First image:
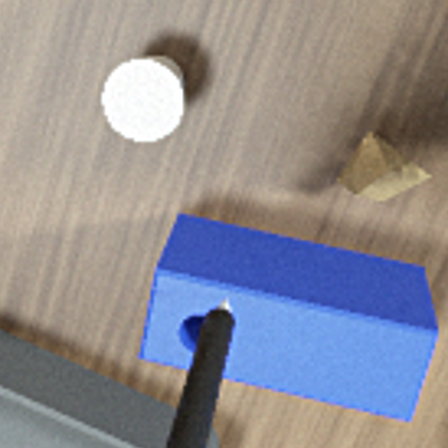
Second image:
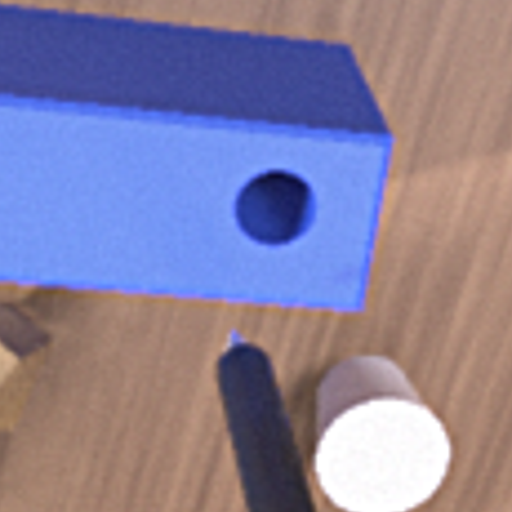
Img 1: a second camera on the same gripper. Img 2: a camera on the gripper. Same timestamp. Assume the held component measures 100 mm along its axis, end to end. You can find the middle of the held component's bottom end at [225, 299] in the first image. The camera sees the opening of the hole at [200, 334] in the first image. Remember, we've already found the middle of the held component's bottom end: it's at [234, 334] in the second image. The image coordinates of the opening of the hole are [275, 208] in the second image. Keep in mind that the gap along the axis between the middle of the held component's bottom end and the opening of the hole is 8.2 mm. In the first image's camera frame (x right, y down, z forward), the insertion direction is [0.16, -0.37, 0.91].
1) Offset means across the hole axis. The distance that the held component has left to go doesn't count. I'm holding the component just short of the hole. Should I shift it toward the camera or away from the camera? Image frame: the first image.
I should shift it away from the camera.

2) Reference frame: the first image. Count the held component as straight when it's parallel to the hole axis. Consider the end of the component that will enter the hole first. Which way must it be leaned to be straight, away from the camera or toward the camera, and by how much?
Away from the camera, 3°

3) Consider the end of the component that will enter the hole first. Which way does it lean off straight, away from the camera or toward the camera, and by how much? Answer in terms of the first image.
Toward the camera, 3°

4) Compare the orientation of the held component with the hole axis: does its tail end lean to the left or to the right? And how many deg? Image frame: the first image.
left, 1 degree
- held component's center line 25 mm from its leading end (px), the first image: [210, 355]
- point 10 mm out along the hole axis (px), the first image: [195, 353]
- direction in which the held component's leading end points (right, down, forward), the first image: [0.19, -0.42, 0.89]
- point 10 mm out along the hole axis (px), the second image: [284, 239]
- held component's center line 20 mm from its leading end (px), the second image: [252, 403]
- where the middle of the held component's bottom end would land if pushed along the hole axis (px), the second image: [228, 306]
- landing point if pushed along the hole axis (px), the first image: [228, 284]

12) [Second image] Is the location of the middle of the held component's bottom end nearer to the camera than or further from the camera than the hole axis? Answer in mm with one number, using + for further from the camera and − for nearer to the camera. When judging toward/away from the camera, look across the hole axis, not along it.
12.2
